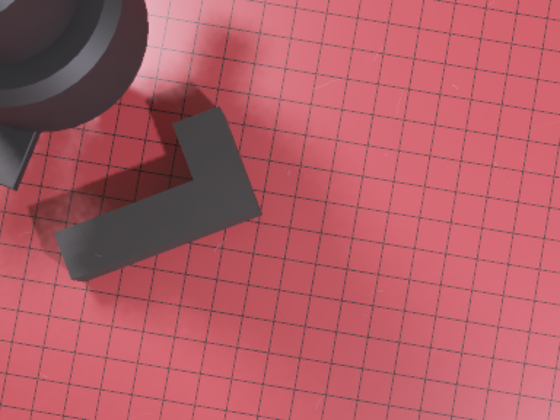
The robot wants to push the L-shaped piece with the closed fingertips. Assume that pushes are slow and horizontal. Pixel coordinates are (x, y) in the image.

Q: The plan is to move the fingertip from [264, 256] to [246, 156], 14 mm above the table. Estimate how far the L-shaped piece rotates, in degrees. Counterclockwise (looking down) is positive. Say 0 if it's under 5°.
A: 31
